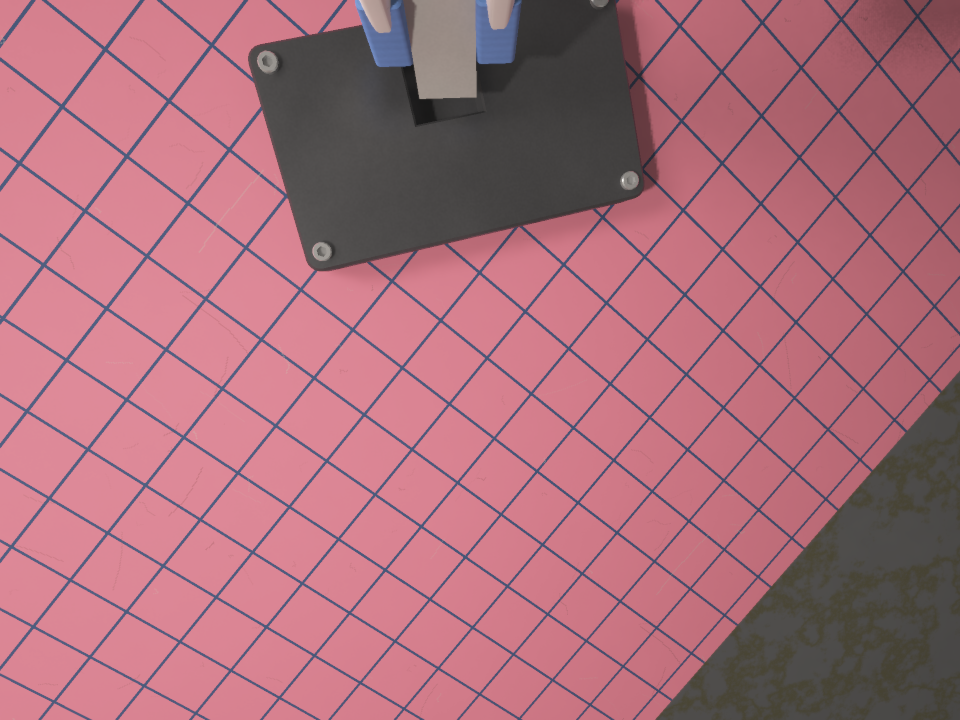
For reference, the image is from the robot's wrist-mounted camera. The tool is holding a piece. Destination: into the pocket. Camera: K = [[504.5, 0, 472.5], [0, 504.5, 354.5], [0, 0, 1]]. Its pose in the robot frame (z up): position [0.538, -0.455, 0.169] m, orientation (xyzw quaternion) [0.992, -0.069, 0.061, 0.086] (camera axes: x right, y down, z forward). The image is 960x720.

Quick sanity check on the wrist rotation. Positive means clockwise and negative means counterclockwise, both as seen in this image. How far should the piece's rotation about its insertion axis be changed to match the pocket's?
-13°
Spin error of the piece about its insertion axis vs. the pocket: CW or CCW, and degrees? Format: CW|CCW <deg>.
CW 13
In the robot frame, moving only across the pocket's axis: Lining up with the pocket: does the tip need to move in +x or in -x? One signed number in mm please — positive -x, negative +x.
+0.8
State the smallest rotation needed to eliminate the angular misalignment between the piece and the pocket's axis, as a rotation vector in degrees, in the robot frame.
[23, 5, 0]
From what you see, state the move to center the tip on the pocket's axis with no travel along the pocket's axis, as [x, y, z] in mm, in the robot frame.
[-0.8, 1.2, 0.0]
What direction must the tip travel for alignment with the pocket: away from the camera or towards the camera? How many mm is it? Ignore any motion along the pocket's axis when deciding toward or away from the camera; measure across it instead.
Away, 0.8 mm
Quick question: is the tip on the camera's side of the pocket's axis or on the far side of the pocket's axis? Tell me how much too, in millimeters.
Camera's side, 0.8 mm
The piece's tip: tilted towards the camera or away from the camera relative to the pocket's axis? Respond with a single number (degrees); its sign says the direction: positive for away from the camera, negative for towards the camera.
-20
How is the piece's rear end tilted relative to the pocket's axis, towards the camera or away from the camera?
Away
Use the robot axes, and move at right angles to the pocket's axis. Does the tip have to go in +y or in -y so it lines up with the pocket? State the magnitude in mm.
+y, 1.2 mm
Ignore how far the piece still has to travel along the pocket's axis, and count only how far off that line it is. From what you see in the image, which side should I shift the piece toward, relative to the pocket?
The left
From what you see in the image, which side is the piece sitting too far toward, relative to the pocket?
The right
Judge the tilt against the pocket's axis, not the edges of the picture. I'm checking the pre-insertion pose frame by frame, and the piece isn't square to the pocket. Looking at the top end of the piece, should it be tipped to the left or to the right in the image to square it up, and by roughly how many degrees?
To the right, about 13°
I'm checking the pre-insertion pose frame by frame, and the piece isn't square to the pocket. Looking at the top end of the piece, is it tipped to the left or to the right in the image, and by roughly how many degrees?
To the left, about 13°
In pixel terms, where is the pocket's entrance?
(442, 80)
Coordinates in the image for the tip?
(447, 75)
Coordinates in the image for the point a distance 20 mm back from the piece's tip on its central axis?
(442, 10)
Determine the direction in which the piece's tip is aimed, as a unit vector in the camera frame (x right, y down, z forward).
[0.02, 0.22, 0.97]
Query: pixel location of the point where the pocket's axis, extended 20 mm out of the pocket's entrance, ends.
(448, 50)
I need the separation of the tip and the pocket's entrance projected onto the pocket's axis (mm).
7.3 mm
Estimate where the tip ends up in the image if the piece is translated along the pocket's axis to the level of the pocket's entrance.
(445, 84)
